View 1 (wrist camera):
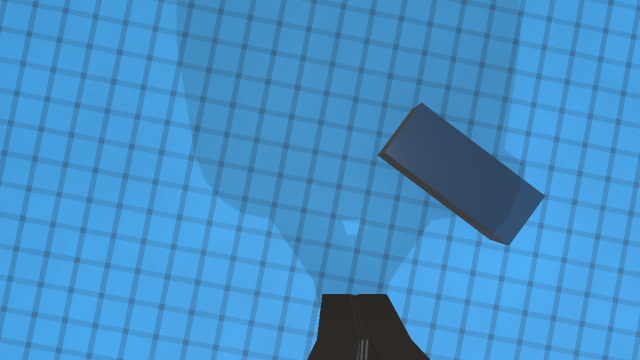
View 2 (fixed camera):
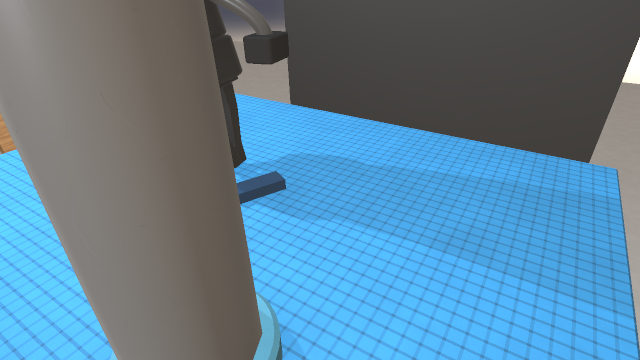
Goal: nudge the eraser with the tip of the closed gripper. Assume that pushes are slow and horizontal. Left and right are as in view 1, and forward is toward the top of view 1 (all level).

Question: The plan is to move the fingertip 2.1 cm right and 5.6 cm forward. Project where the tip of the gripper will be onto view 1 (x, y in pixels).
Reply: [414, 149]

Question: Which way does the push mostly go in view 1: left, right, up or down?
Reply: up

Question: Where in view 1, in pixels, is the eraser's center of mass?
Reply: [457, 174]

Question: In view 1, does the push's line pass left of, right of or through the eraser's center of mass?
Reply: Left of it

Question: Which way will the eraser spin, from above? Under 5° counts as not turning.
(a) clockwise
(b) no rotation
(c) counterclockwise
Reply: a
